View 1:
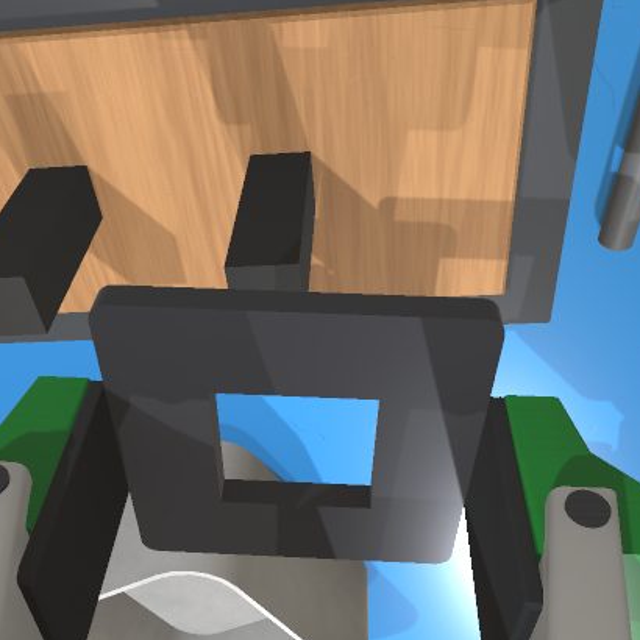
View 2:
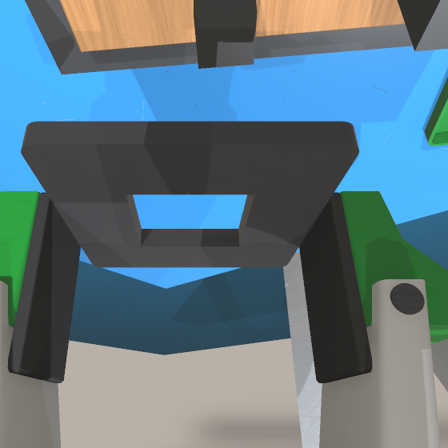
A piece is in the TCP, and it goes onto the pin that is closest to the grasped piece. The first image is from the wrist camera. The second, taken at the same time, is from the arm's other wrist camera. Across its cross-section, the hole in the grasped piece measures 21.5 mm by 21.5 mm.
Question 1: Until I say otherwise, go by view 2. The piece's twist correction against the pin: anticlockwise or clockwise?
The twist correction is anticlockwise.

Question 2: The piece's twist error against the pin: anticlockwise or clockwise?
The twist error is clockwise.

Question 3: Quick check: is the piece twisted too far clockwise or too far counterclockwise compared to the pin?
clockwise

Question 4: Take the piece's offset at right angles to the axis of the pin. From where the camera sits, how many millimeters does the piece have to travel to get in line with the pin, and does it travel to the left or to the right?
8.3 mm, to the right

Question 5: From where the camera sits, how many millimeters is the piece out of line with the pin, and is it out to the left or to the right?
8.3 mm, to the left

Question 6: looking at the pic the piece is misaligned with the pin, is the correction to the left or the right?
to the right

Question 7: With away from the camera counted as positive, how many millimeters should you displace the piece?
-5.2 mm

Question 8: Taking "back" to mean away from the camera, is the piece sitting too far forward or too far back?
too far back
